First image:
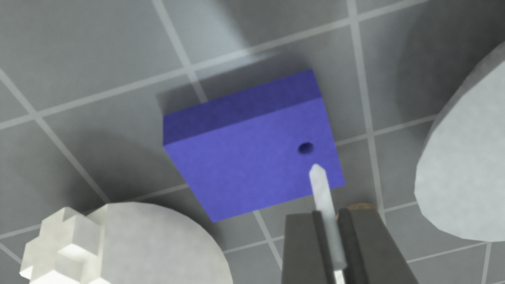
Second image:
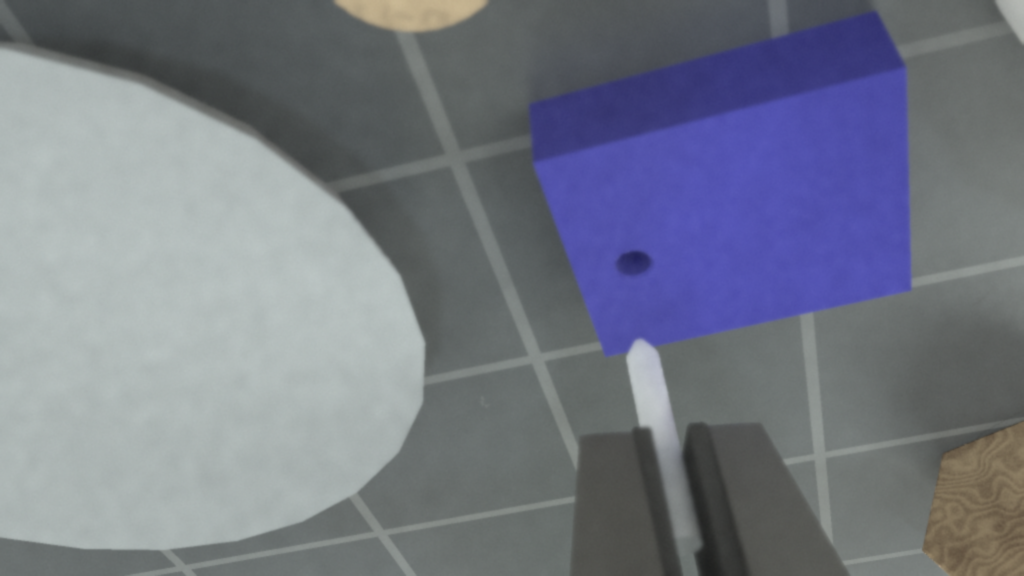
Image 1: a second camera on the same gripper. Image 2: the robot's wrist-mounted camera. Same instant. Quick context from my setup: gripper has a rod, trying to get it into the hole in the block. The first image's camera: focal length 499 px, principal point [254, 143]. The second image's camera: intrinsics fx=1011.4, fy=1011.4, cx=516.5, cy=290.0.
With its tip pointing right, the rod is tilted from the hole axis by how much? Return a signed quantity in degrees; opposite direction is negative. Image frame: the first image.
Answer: 2.5
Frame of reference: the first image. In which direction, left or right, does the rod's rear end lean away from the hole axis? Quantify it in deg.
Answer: left, 2.5 deg
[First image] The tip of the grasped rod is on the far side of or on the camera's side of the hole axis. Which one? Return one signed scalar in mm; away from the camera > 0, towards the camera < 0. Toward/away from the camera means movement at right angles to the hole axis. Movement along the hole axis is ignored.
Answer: -4.0
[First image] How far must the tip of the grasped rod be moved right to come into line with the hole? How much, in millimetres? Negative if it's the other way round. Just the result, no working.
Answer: -1.1
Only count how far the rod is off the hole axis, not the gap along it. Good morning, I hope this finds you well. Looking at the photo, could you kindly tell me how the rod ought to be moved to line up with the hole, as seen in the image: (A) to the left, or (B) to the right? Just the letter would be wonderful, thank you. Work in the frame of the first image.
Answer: A
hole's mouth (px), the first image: [306, 149]
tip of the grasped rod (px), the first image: [315, 165]
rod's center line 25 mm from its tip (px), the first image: [333, 248]
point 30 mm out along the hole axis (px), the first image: [331, 239]
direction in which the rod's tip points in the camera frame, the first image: [-0.08, -0.72, 0.69]
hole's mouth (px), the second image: [633, 265]
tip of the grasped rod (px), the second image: [639, 342]
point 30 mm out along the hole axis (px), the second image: [664, 453]
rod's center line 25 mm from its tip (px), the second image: [675, 510]
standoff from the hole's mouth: 10.0 mm
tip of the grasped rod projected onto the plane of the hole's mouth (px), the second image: [630, 286]
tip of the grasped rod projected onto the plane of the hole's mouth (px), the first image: [308, 138]
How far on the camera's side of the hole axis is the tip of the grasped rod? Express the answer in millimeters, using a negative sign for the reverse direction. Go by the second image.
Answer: -4.0
